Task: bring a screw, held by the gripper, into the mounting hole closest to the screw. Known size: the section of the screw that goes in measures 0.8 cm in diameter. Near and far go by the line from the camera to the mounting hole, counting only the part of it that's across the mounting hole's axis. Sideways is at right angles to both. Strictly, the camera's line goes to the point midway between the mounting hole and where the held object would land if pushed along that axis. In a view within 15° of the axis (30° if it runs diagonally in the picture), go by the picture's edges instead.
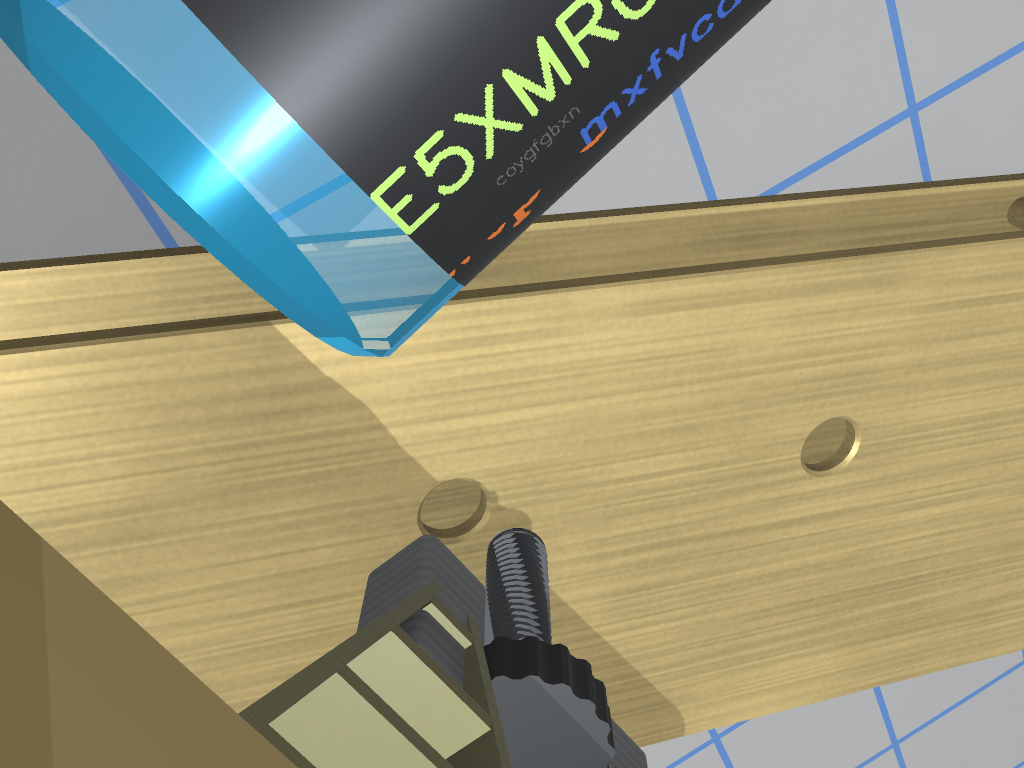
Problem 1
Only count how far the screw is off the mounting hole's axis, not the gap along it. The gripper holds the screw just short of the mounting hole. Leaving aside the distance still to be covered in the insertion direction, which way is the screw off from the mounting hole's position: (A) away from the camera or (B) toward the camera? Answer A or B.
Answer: A
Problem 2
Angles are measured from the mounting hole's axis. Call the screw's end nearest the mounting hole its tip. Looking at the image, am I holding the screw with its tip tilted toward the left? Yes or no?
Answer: No
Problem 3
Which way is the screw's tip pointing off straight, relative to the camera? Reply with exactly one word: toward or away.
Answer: away
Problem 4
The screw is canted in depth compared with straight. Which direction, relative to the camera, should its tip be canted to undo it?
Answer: Toward the camera
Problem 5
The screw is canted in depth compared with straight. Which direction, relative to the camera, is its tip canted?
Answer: Away from the camera
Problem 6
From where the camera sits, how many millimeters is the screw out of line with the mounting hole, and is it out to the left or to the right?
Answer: 4.2 mm, to the right
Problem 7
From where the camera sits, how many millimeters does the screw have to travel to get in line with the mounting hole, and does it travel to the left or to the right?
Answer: 4.2 mm, to the left
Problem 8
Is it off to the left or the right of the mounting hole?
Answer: right
